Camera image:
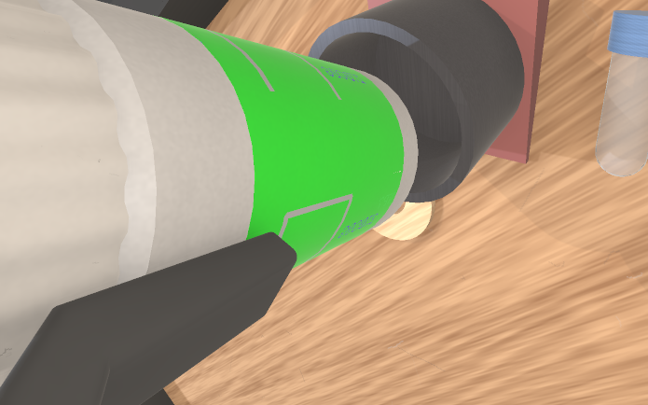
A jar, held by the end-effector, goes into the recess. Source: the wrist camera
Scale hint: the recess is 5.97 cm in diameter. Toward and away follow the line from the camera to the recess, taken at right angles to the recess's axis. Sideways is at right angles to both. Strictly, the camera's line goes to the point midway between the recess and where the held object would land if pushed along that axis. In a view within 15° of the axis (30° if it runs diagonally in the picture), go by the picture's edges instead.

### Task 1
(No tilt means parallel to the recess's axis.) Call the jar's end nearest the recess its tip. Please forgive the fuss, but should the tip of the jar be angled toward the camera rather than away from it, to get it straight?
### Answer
Yes
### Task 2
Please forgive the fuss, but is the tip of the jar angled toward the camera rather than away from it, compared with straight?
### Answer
No
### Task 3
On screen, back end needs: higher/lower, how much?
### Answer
Lower, 16°
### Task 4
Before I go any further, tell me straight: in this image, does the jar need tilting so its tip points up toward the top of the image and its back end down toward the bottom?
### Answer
Yes
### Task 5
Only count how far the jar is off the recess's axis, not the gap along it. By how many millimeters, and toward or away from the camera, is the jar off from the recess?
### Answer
1.1 mm away from the camera.
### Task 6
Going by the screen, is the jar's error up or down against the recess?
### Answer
The error is down on the screen.
